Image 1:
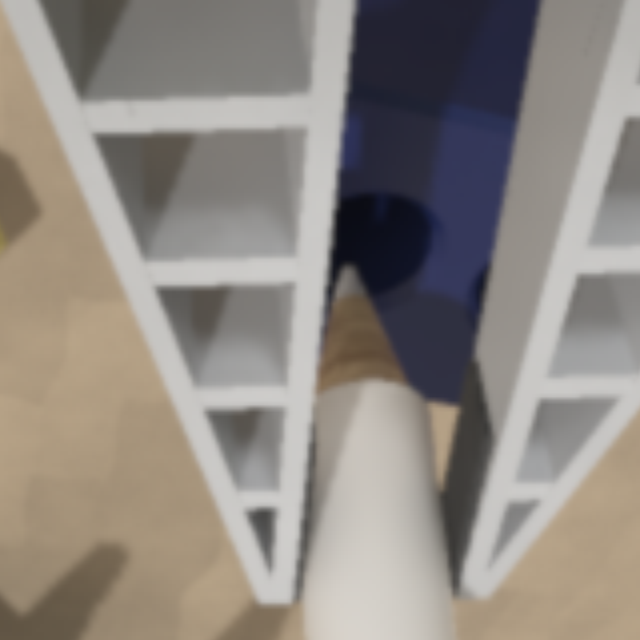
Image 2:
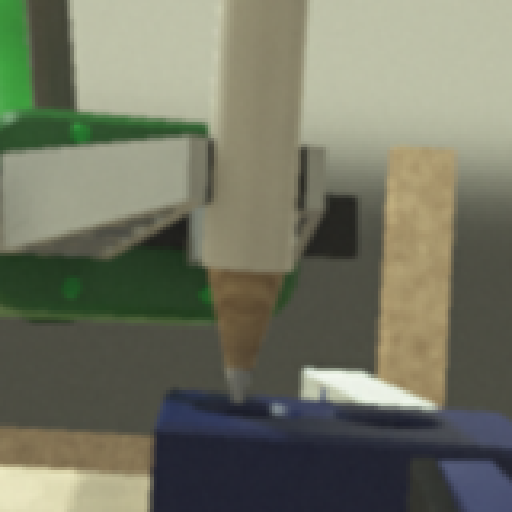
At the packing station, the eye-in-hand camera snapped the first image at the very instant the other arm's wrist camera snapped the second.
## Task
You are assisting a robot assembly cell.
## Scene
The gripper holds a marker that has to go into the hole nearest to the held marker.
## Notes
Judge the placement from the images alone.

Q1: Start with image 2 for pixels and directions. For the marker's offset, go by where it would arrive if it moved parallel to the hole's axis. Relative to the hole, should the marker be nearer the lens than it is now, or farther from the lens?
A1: Farther
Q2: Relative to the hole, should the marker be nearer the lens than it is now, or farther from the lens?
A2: Farther
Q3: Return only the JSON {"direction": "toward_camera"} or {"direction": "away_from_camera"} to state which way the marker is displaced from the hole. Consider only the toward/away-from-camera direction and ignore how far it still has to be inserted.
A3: {"direction": "toward_camera"}
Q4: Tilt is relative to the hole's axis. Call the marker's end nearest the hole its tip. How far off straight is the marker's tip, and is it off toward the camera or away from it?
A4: 1.8°, away from the camera
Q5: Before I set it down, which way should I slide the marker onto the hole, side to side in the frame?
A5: Right
